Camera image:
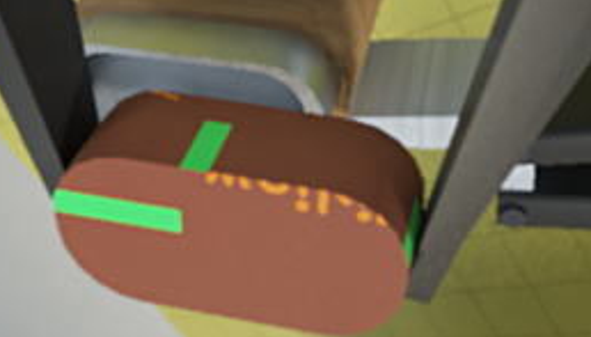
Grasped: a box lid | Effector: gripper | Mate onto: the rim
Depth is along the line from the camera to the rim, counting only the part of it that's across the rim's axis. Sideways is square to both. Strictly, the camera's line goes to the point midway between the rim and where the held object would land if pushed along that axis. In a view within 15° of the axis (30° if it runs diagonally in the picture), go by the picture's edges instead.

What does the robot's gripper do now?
Swing the box lid's tail end 3° to the right and 8° further from the camera, pivoting on its leading end. Move the box lid 14 mm to the left and 6 mm further from the camera. Then guide it straight on.
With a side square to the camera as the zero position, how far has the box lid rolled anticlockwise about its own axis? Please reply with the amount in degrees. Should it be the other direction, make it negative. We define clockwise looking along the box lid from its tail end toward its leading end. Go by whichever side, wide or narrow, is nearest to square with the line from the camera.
20
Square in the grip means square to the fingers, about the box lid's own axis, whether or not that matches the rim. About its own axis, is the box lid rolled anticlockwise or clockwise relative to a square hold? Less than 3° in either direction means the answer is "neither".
Anticlockwise
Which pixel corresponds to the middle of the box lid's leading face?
x=259, y=178
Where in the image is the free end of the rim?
x=187, y=109
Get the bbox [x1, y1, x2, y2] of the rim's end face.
[55, 44, 324, 169]
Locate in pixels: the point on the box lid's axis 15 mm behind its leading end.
x=229, y=244
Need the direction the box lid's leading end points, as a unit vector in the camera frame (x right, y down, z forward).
[0.24, -0.70, 0.68]
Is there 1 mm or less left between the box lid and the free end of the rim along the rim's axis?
No
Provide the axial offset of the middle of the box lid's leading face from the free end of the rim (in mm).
13 mm
